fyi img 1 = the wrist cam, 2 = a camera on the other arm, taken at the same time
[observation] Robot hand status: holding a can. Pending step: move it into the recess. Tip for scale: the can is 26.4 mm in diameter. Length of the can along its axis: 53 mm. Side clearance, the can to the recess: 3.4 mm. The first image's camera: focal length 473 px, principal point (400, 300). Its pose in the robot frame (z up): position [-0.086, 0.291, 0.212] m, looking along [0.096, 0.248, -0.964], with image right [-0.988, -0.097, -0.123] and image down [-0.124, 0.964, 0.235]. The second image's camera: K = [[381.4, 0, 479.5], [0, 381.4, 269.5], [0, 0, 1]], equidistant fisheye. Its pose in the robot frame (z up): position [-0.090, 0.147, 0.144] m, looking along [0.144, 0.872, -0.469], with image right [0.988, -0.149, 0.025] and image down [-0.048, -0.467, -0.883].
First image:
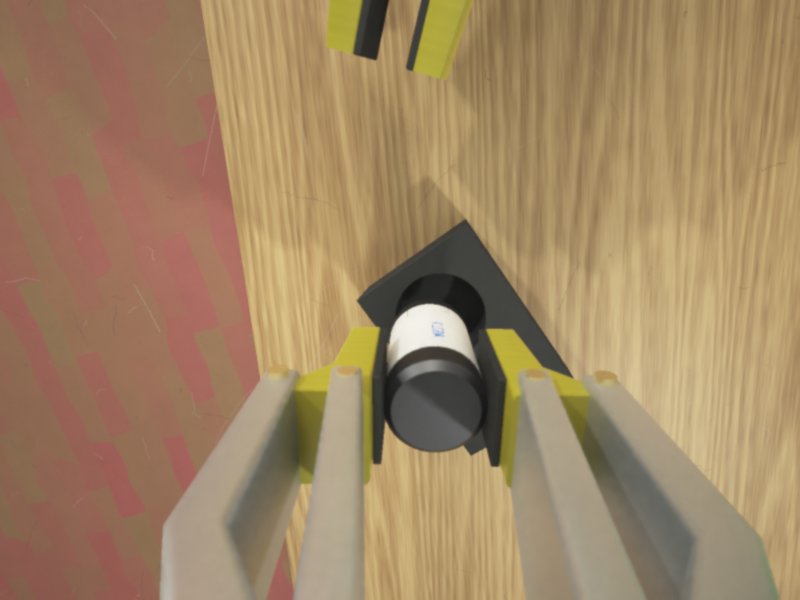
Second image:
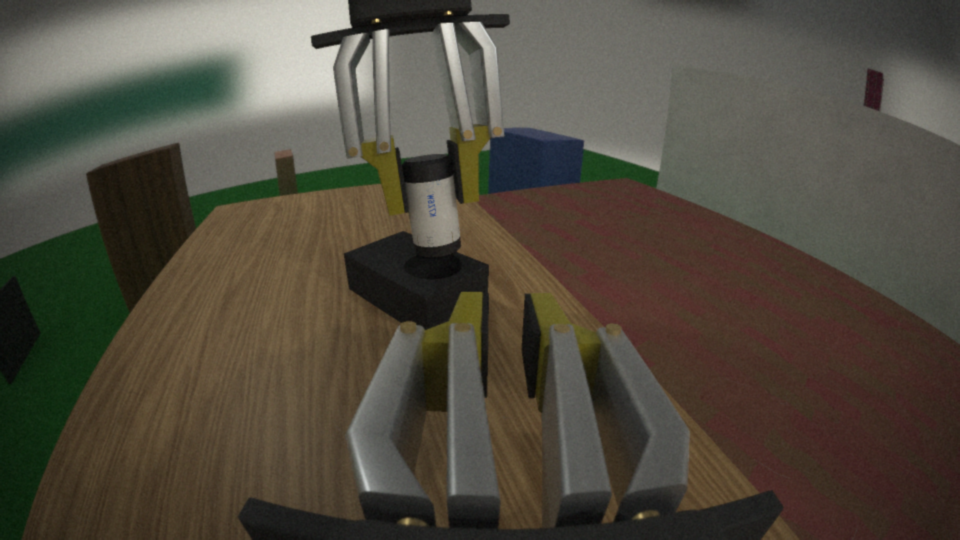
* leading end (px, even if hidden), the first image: (428, 332)
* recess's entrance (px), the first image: (440, 317)
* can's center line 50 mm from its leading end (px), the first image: (435, 405)
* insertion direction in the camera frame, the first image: [0.12, -0.24, 0.96]
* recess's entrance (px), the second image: (433, 265)
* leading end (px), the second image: (438, 250)
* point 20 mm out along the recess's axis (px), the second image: (432, 232)
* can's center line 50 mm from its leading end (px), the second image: (426, 163)
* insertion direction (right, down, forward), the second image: [-0.03, 0.88, 0.47]
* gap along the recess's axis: 7 mm
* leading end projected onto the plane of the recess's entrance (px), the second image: (438, 261)
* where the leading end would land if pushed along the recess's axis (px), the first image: (429, 327)
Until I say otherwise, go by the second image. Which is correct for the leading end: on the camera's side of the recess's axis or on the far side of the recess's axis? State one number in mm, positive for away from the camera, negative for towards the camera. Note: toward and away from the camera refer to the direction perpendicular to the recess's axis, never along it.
+4
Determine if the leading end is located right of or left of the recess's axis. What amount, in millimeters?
right, 3 mm
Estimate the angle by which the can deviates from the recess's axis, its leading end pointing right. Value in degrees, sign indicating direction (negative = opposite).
+6.3
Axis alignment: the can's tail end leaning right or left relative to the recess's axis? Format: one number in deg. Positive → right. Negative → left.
-6.3
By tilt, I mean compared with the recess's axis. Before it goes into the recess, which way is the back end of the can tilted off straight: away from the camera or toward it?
The back end is tilted 3.0° away from the camera.
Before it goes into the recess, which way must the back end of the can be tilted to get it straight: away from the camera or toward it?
The back end must be tilted 3.0° toward the camera.
